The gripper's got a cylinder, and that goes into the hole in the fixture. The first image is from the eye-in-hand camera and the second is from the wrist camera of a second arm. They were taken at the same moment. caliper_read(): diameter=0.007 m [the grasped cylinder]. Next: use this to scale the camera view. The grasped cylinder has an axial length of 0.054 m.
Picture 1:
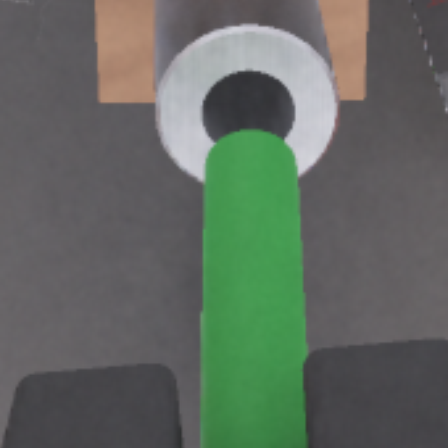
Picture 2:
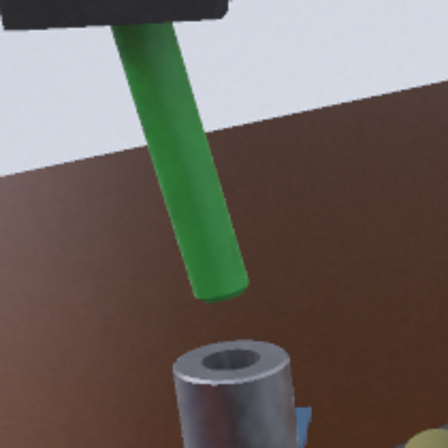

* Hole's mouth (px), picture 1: [248, 113]
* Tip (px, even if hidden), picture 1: [250, 160]
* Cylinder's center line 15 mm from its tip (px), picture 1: [253, 290]
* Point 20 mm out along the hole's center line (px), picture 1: [262, 235]
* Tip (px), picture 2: [223, 295]
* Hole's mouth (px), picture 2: [230, 359]
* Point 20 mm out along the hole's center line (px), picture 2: [211, 206]
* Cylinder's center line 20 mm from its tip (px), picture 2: [175, 137]
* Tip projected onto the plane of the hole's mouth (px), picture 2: [232, 359]
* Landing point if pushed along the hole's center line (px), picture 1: [245, 112]
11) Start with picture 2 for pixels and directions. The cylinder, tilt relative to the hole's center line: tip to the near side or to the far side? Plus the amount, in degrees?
4 degrees to the near side
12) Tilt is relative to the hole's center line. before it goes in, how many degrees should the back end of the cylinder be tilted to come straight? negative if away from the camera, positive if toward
+4°
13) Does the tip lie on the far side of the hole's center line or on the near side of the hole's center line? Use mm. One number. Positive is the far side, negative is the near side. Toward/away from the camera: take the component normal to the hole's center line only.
+0.2
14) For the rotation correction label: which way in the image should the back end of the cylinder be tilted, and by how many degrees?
Right, 9°
